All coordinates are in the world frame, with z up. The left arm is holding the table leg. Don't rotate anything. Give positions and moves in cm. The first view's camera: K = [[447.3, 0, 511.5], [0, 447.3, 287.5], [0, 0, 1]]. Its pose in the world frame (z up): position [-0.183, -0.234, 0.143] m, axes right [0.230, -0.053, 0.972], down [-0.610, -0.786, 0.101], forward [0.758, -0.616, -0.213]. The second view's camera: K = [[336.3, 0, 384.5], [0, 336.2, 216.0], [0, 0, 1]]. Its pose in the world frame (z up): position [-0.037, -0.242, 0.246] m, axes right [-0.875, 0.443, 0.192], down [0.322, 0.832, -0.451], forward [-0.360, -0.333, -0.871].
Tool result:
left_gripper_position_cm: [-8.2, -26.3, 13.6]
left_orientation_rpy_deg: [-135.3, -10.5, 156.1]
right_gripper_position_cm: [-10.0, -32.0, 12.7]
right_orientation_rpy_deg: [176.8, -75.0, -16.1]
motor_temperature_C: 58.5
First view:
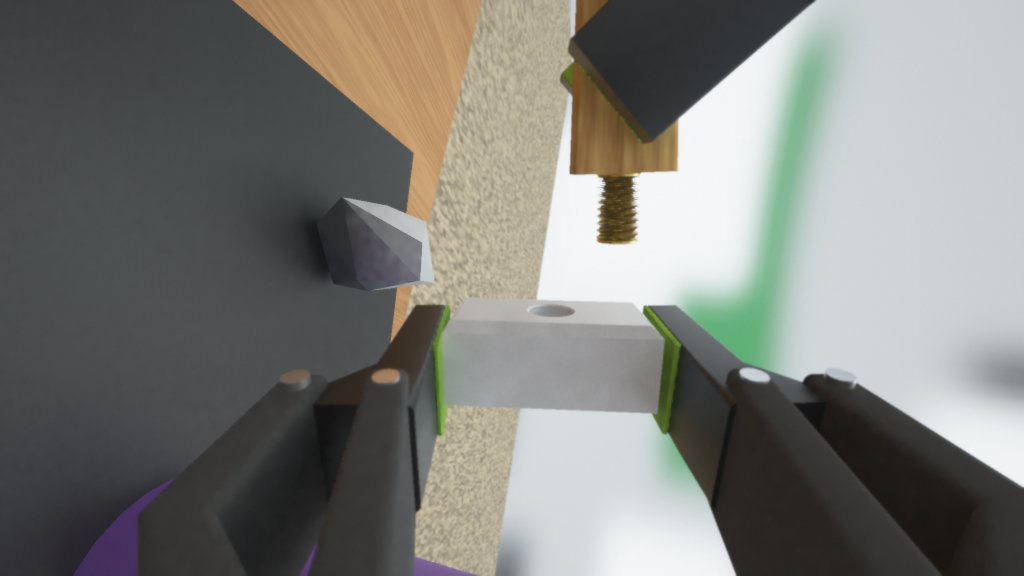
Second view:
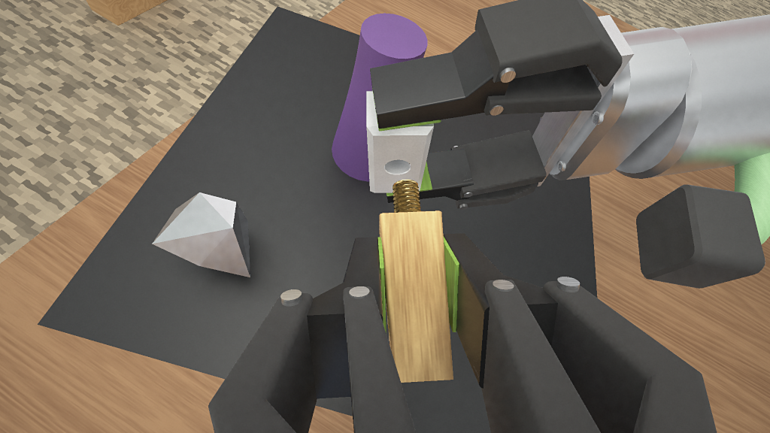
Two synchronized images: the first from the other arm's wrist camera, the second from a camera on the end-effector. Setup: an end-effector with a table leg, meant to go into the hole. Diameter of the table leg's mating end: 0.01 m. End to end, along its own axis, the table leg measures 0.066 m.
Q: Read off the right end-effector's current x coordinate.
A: -10.0 cm
